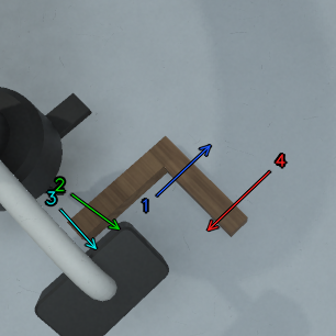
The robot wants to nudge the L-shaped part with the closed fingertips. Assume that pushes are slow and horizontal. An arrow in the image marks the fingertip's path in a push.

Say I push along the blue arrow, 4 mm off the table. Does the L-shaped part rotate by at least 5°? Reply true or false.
false
